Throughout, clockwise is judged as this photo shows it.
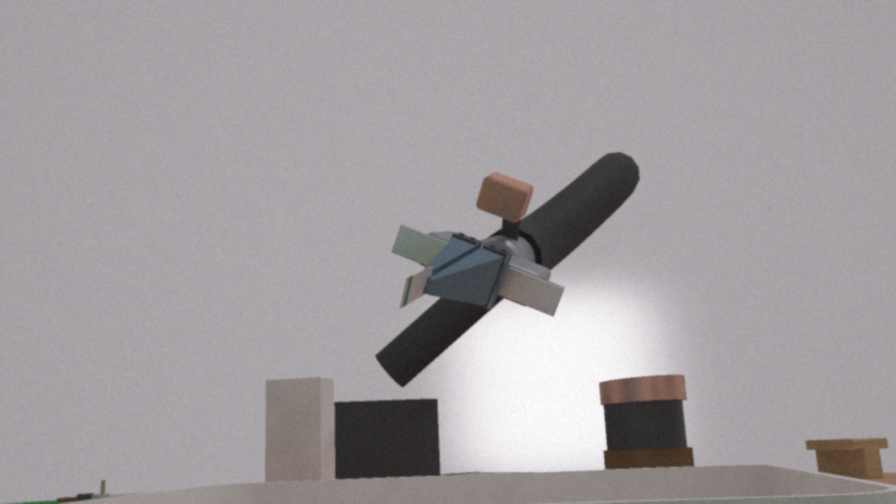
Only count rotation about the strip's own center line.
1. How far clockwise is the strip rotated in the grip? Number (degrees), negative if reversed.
-6.0
